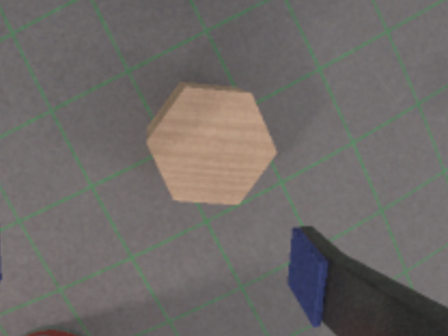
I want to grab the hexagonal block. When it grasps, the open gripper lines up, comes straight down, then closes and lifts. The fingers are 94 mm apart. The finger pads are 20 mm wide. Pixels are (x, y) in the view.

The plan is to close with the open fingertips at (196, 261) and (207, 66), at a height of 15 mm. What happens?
It's held firmly, and lifts cleanly.
